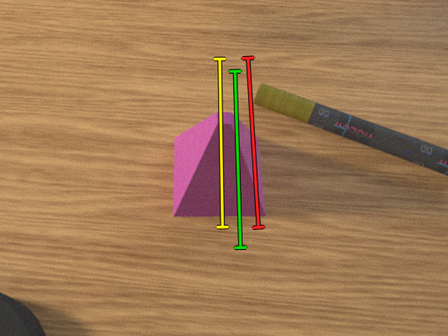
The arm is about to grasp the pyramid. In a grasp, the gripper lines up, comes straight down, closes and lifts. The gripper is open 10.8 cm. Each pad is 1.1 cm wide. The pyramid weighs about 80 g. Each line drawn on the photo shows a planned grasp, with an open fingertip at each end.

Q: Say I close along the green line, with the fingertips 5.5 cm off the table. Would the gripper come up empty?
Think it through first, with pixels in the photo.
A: Open fingertips: (240, 247) and (235, 71)
Way in: clear.
The fingers overlap it by 1.4 cm from their tips.
Width at the pads: 1.6 cm
Once gripped, the pads press on it about 20° from head-on.
Weight: about 80 g
Center of mass: (219, 161), 0.6 cm horizontally from the middle of where it's gripped
The pads can hold that.
Answer: No
